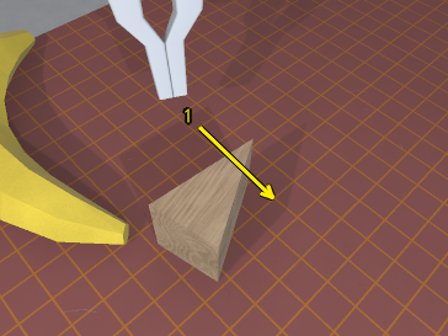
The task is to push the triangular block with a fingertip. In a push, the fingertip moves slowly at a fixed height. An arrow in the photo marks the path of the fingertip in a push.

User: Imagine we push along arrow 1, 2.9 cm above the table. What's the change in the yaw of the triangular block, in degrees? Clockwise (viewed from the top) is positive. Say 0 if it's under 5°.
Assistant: 53
